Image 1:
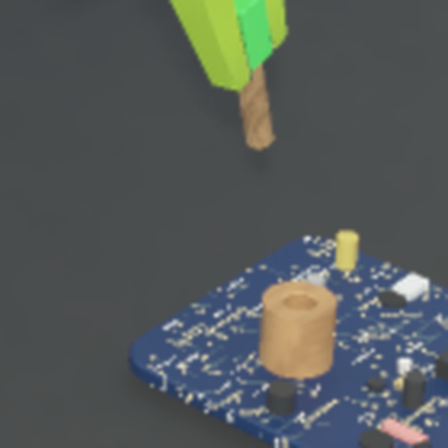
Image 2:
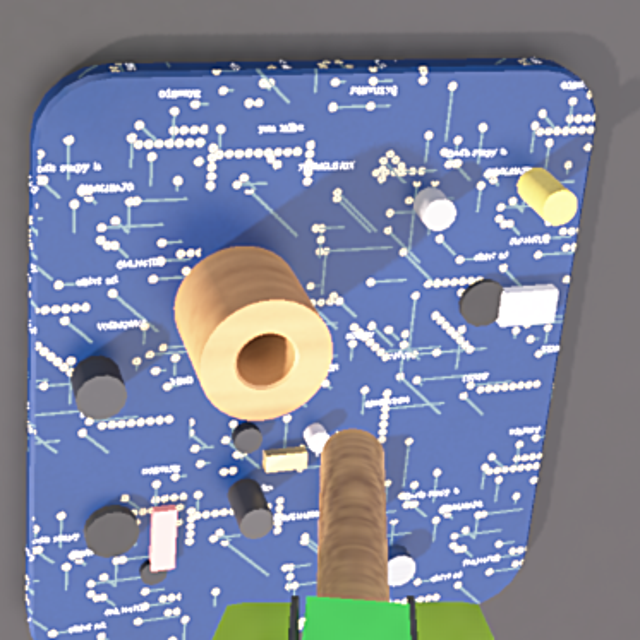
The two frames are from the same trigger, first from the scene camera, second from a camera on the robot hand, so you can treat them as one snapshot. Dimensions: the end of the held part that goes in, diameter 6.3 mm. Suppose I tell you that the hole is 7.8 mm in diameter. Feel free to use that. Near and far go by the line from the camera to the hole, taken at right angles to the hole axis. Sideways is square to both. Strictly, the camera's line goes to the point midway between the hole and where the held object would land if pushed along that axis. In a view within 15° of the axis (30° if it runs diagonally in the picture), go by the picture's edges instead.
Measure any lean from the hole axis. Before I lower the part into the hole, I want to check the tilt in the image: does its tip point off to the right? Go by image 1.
Yes
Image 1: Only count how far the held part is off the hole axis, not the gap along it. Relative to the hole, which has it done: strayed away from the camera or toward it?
away
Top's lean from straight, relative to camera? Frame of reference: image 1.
16° toward the camera.
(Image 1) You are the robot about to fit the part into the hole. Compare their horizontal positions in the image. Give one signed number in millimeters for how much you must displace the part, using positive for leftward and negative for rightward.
-12 mm
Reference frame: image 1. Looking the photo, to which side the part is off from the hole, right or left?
Left
